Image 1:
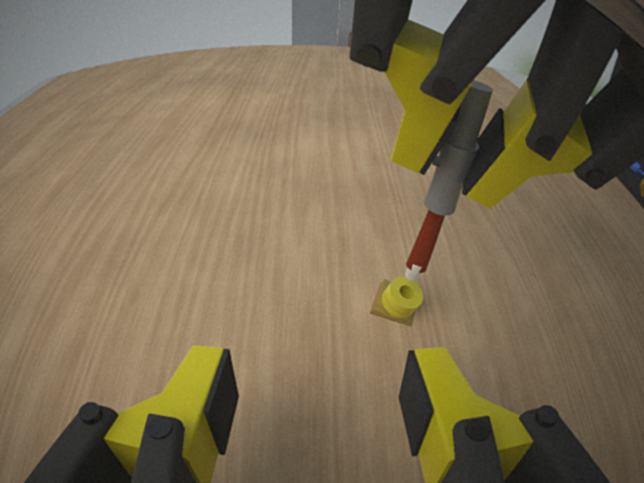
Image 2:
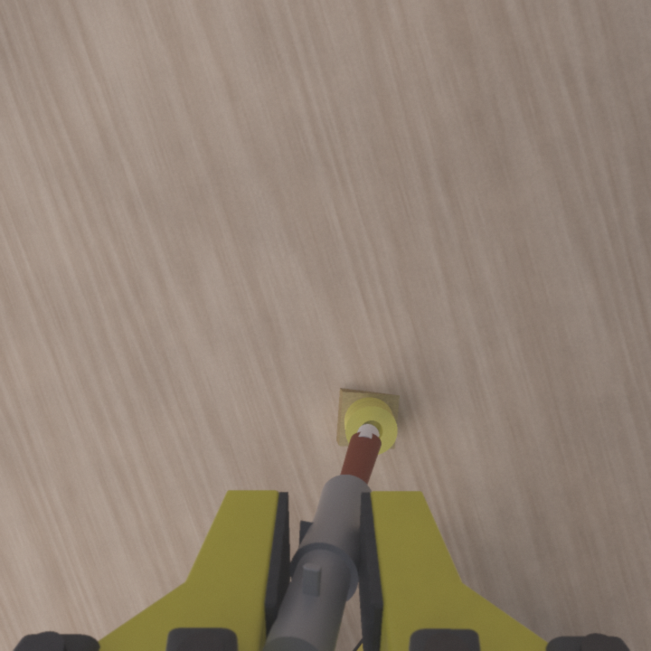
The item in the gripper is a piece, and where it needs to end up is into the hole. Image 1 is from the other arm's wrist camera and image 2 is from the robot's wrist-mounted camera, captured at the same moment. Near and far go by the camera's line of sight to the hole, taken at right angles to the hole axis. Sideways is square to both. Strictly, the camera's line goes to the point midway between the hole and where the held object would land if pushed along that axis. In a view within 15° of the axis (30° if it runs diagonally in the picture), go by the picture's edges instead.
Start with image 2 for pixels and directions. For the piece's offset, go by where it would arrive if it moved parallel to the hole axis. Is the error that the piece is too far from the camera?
No
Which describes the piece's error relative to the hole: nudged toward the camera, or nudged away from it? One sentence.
It's nudged toward the camera.
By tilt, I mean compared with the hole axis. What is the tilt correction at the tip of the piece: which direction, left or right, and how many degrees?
Left, 11.0°
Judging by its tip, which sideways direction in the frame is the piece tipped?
Right
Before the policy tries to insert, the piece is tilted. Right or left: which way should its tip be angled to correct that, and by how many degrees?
Left, 11.0 degrees
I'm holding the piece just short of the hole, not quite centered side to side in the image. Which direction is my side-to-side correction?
Rightward.
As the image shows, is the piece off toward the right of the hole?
No
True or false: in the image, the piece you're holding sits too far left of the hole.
True
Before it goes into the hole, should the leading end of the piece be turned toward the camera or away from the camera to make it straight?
toward
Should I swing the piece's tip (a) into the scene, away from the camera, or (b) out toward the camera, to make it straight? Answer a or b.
b
